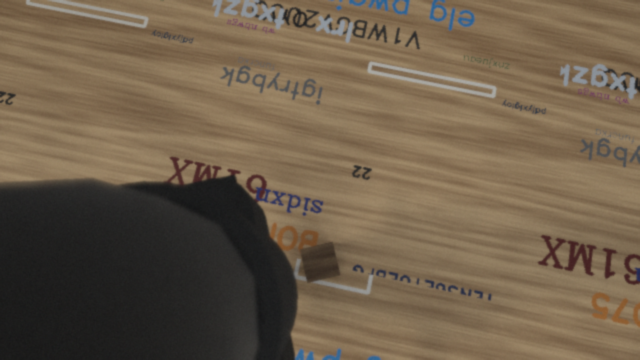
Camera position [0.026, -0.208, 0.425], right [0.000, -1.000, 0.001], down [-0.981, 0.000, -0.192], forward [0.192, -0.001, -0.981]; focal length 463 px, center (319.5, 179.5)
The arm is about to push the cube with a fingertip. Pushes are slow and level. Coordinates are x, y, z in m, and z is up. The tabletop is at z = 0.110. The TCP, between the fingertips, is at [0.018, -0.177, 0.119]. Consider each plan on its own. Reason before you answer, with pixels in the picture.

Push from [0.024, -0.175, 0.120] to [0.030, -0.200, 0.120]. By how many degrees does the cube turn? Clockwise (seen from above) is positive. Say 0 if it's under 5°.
Center of mass: [320, 262]
Path: [268, 274] to [308, 265]
The line of the push goes through the center of mass.
That leaves almost no lever to turn it.
Answer: 0

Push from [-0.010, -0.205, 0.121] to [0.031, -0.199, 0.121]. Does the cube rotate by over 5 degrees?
Center of mass: [320, 262]
Path: [315, 328] to [306, 262]
Looking along the push, its line passes 0.009 m left of the center of mass.
Pushing on the left turns it clockwise.
Answer: Yes.

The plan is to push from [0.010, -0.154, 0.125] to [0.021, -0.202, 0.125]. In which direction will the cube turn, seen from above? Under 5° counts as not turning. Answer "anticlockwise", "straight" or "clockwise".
Center of mass: [320, 262]
Path: [233, 297] to [311, 278]
Looking along the push, its line passes 0.009 m right of the center of mass.
Pushing on the right turns it counterclockwise.
Answer: anticlockwise

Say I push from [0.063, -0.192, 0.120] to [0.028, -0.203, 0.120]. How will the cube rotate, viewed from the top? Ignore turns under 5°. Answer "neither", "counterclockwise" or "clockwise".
Center of mass: [320, 262]
Path: [295, 213] to [313, 268]
Looking along the push, its line passes 0.005 m right of the center of mass.
Pushing on the right turns it counterclockwise.
Answer: counterclockwise
